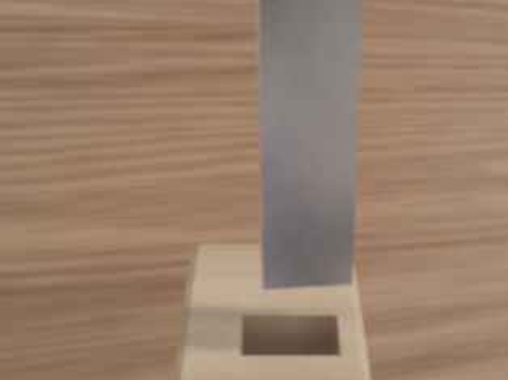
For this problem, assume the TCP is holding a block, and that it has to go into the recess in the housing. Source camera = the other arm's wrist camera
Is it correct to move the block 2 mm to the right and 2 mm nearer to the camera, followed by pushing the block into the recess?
No. That move goes the wrong way. Swing the block's rear end 12 degrees nearer to the camera, pivoting on its tip. Twist it 5 degrees clockwise, as seen from its rear end. Move the block 2 mm to the left and 2 mm nearer to the camera. Then push it straight in.

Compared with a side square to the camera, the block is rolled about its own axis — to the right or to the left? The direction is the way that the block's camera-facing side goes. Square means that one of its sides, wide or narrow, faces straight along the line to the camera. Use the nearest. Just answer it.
right

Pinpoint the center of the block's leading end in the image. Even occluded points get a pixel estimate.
[305, 277]

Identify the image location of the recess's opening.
[290, 334]

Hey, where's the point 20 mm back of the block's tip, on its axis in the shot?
[306, 163]

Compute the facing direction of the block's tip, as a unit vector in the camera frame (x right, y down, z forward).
[0.01, 0.96, 0.29]

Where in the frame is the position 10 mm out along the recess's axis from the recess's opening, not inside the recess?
[290, 291]

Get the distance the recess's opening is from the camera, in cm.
12.3 cm

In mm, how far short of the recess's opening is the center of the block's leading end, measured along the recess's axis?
11 mm

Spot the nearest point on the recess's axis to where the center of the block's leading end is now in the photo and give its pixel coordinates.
[291, 285]

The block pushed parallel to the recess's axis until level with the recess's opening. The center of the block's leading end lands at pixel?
[303, 326]
